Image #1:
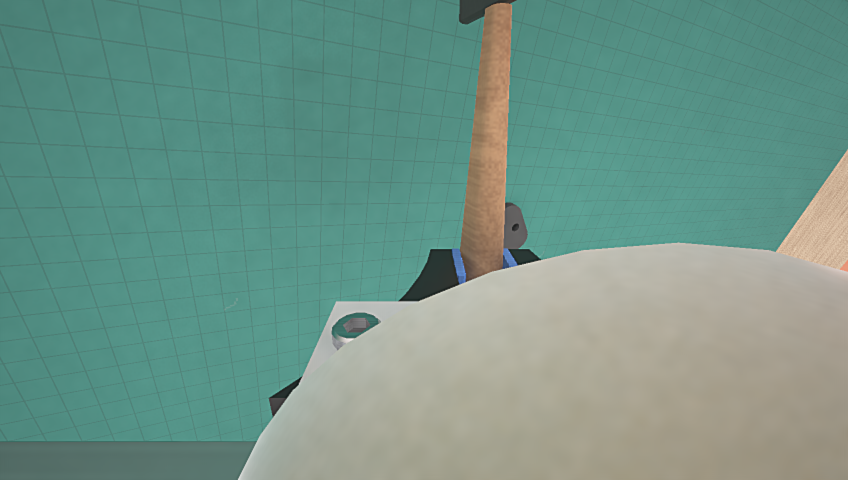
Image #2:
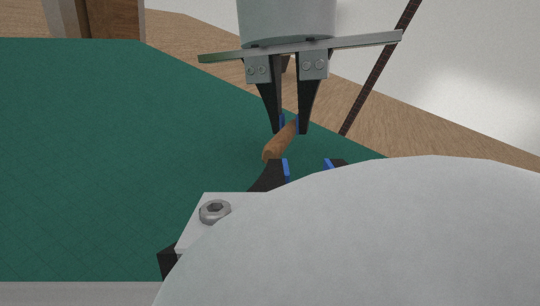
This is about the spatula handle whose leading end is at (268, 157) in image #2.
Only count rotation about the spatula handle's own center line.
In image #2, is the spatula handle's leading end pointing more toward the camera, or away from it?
Toward

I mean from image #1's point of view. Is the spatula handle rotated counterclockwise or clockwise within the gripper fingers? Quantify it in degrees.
Counterclockwise, 20 deg

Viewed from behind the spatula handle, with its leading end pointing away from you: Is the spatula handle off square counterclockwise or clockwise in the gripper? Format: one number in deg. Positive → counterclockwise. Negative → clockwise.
20
